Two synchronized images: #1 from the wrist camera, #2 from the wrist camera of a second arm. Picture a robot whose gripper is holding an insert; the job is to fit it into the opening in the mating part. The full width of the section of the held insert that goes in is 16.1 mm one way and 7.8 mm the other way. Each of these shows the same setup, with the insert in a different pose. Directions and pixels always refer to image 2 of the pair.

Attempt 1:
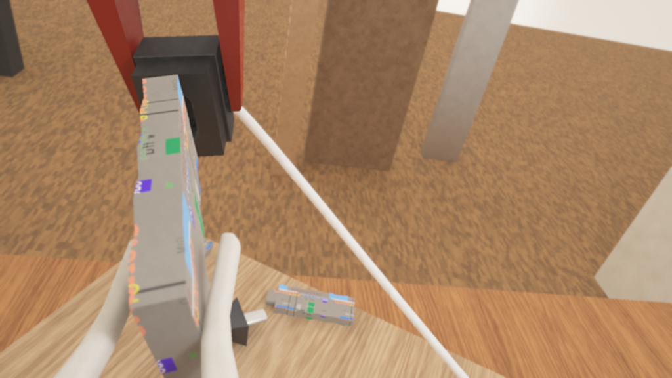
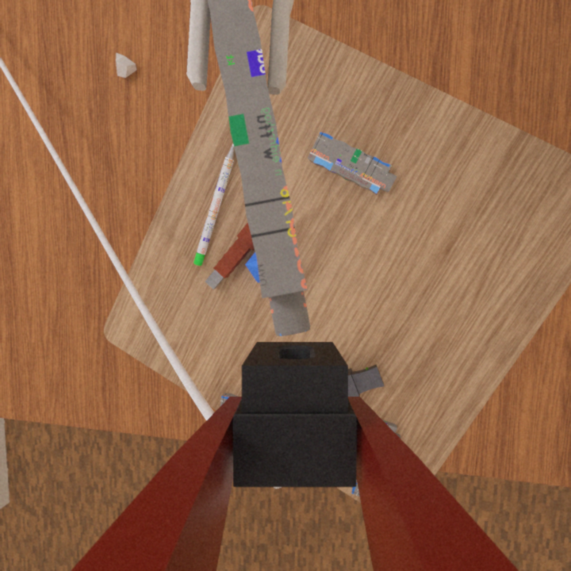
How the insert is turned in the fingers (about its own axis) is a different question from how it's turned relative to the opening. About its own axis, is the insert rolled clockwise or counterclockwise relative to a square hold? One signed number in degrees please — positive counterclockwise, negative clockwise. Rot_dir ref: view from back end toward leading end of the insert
0

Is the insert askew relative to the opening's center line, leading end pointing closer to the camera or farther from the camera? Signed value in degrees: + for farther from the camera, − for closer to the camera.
0

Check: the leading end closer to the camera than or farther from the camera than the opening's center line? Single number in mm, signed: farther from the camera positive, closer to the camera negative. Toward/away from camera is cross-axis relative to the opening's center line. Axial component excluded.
-8.6

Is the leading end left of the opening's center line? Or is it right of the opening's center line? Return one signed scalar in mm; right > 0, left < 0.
-0.3

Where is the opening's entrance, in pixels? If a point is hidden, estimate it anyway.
[294, 351]

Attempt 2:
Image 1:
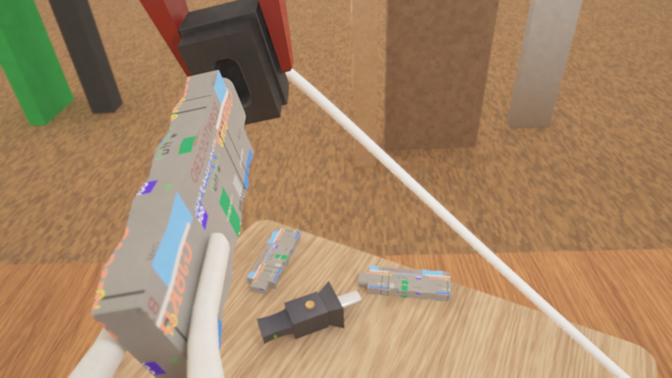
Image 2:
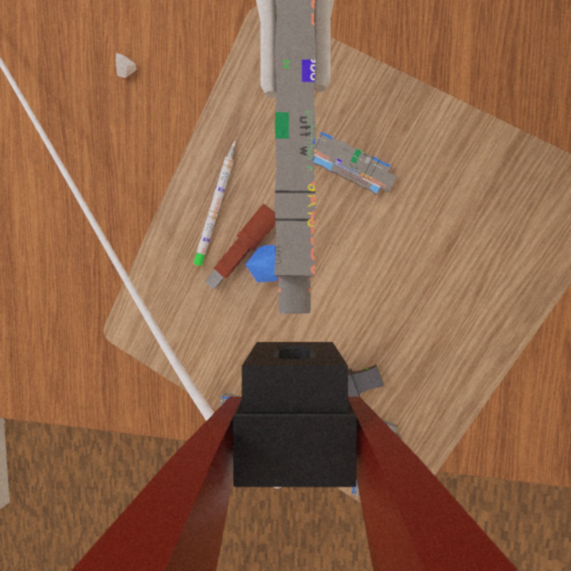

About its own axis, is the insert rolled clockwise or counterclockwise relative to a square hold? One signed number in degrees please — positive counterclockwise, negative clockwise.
+13

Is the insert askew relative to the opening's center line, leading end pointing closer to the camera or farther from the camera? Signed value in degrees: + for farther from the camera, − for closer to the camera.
0

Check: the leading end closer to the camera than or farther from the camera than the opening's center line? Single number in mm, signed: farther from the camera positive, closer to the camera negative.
0.0

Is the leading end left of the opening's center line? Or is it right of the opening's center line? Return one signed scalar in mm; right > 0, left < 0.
0.0

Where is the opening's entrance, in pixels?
[294, 351]

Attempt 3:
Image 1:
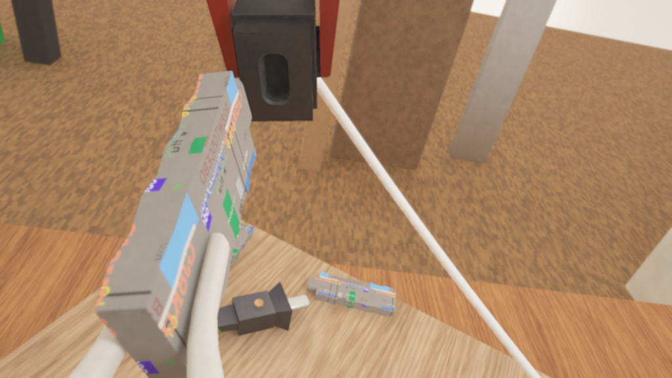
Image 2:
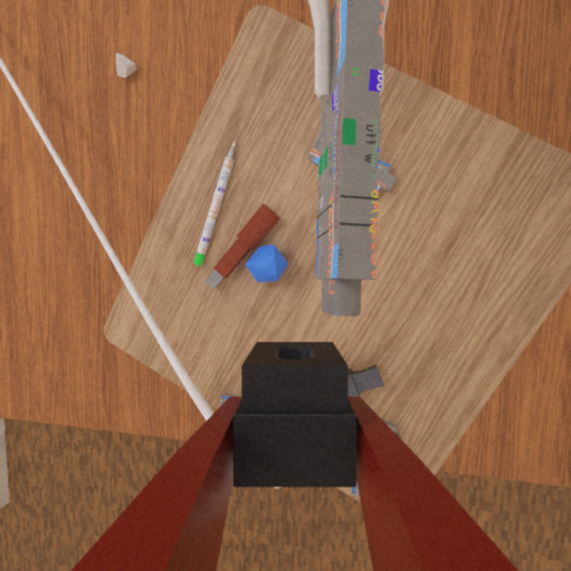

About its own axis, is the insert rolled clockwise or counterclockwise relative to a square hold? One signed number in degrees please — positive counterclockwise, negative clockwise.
+7

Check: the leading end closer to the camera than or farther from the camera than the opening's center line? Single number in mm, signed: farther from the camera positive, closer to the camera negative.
+2.5

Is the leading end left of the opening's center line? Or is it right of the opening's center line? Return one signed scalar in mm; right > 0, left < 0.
+11.5

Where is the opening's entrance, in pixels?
[294, 351]

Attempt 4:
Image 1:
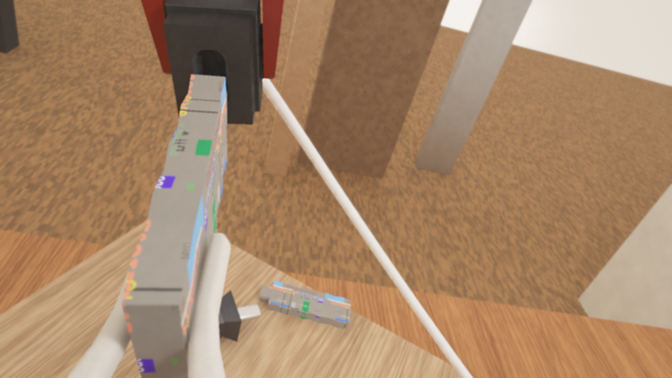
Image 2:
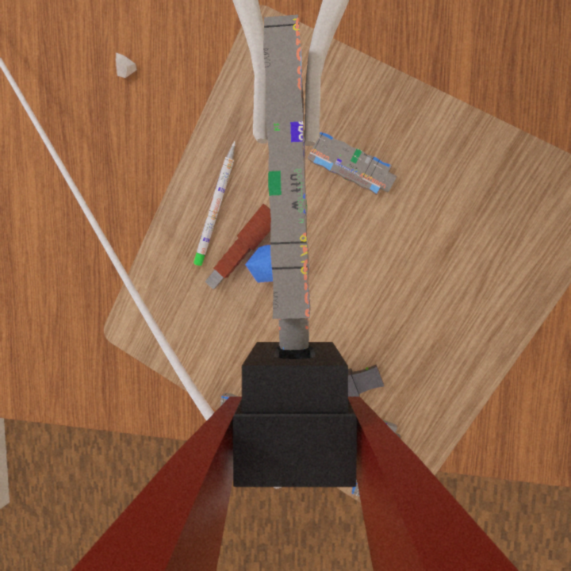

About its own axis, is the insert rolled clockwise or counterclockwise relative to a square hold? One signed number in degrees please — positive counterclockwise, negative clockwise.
-7

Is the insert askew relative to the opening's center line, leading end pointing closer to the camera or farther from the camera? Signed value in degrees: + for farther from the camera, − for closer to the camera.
+1

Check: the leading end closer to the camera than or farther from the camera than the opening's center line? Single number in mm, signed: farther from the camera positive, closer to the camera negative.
+8.7

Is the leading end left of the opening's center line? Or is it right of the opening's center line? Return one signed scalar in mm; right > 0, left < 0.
+0.1

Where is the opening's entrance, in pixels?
[294, 351]
